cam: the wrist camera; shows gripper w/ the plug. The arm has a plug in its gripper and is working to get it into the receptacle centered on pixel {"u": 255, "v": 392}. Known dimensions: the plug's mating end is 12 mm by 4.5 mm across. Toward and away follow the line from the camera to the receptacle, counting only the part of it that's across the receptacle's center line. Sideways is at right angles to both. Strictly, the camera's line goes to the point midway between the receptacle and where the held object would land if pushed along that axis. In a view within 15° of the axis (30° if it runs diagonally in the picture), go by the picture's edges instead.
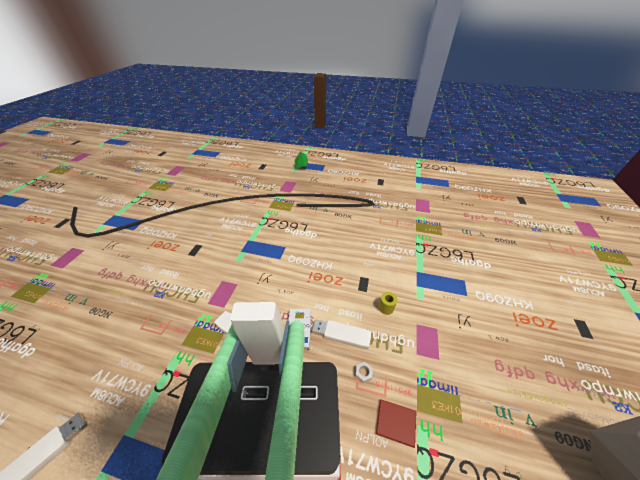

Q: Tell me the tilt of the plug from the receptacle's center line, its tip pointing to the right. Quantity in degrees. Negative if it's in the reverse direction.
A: 1
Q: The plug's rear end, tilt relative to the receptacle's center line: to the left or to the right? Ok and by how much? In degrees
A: left, 1°
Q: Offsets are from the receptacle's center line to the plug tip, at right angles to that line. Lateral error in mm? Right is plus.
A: 13.8 mm
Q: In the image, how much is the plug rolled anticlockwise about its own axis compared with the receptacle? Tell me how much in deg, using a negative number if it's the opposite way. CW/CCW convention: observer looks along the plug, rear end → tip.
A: 0
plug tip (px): [275, 365]
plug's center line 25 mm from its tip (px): [266, 344]
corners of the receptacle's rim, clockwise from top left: [244, 387], [267, 387], [266, 398], [242, 398]
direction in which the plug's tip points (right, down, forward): [0.02, 0.70, 0.72]
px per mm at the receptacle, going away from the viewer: 1.9
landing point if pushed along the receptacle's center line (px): [280, 379]
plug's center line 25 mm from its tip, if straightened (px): [267, 343]
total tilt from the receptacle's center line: 1°
